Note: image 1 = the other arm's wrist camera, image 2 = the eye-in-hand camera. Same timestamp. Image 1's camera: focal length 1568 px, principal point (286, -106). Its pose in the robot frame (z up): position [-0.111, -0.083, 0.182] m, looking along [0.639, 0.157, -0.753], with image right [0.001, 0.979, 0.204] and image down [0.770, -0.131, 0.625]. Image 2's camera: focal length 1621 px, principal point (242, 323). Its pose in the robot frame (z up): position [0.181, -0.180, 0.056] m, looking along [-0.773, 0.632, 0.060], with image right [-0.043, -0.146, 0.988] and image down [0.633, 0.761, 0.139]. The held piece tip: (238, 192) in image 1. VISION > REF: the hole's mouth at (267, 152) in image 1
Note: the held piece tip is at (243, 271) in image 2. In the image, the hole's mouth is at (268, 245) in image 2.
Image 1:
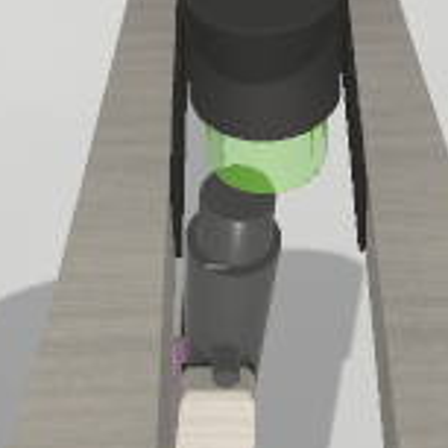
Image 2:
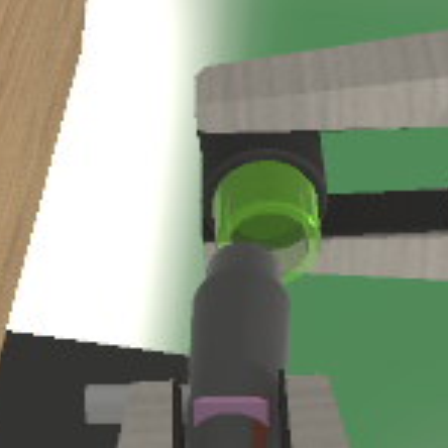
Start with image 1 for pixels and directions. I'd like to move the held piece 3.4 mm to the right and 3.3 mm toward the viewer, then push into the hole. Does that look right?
Not yet. Tilt the held piece's back end 5 degrees to the right and 4 degrees toward the viewer, pivoting on its tip. Then make that move, and slide it straight in.
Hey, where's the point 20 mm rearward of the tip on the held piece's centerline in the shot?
(227, 299)
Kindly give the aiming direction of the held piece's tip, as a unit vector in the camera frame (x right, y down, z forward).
[0.08, -0.77, -0.63]
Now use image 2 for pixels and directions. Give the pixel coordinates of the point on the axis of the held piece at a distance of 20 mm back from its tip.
(237, 372)
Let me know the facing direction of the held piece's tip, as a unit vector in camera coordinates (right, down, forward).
[0.04, -0.57, 0.82]
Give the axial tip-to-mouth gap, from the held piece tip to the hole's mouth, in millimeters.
9.4
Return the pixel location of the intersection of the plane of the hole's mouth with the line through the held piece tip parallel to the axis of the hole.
(241, 224)
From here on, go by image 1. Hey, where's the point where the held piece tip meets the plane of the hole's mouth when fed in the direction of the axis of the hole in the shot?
(235, 132)
